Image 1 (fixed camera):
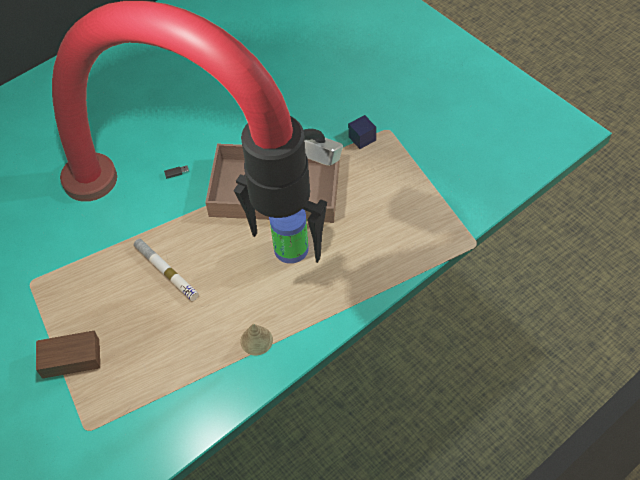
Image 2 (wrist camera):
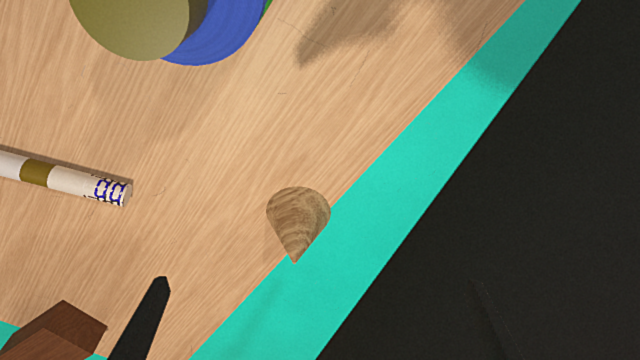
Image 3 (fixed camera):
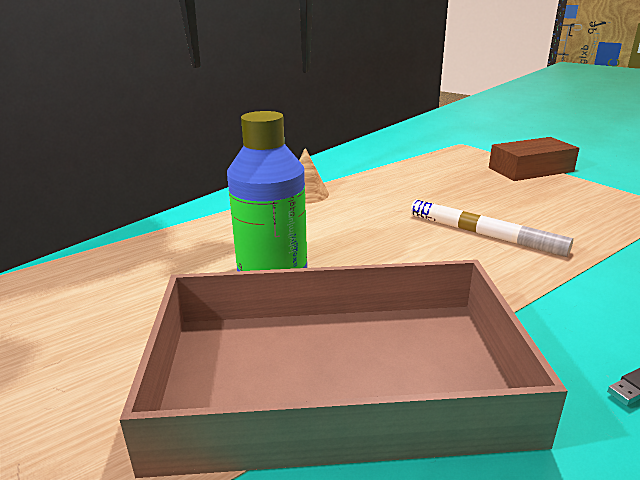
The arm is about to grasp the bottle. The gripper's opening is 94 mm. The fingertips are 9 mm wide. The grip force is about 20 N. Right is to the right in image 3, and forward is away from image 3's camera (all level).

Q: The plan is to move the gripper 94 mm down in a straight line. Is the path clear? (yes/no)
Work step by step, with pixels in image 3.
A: Path of the gripper's tip: (249, 69) to (258, 179)
Height above the table: 140 mm to 46 mm
Nothing is in the way.
Answer: yes
